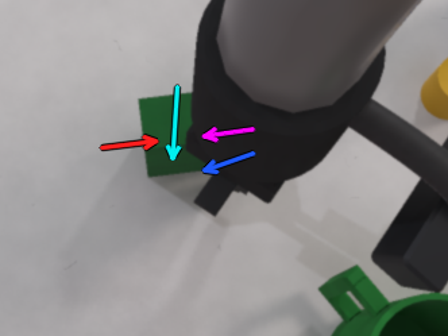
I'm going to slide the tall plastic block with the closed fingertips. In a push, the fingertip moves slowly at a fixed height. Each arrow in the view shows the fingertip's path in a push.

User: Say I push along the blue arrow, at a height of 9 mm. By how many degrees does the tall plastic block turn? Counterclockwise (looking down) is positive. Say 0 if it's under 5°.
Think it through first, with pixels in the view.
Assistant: The push goes from (253, 153) to (204, 170).
In the view, it goes mostly left.
The center of mass is at (182, 135). Projected to the push's height, it's at (181, 146).
The push's line passes below the center of mass.
Pushing left, below the center of mass, turns it clockwise.
Answer: -42
